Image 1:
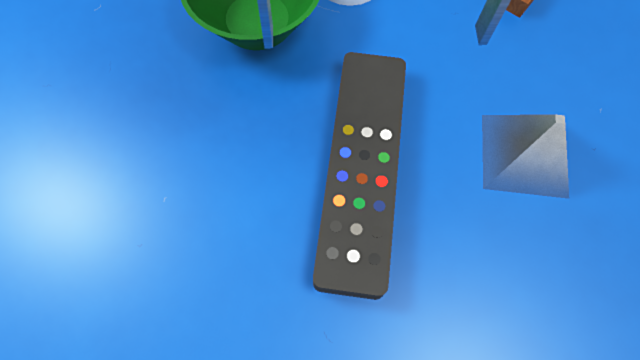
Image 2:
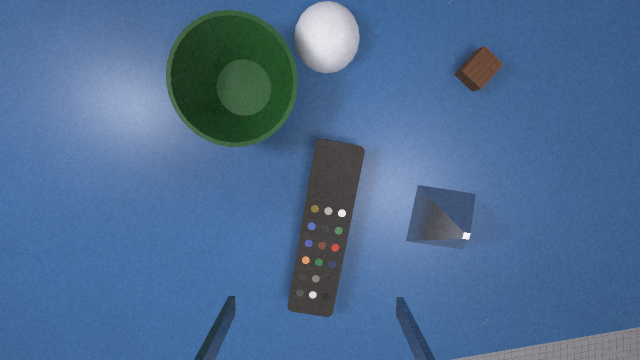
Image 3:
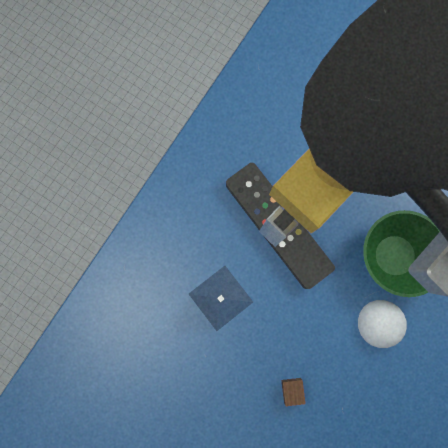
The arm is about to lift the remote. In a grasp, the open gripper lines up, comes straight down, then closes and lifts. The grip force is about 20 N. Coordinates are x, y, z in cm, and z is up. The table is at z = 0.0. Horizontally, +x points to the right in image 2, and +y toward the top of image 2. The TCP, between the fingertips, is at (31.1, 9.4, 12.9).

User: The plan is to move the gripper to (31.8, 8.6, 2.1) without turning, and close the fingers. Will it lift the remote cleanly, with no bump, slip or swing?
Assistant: No
